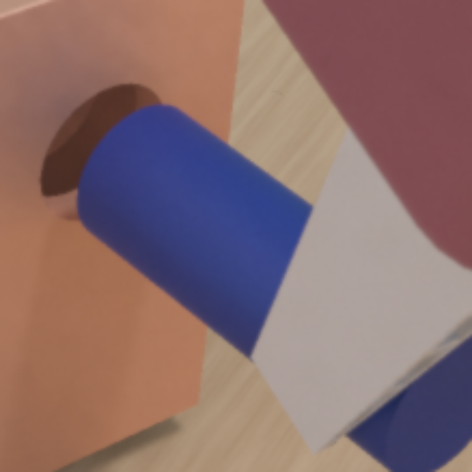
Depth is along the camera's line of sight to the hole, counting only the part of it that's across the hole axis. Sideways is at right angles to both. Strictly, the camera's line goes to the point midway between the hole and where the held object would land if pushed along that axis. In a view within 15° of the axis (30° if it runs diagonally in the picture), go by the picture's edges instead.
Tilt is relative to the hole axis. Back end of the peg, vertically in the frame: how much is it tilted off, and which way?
1.6°, up
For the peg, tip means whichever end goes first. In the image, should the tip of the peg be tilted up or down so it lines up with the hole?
up
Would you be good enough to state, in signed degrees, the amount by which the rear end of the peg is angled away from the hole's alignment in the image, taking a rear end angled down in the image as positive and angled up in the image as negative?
-1.6°
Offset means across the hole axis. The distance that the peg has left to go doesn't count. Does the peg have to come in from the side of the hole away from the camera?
Yes
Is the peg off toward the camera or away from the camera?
away from the camera
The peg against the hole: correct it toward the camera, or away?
toward the camera
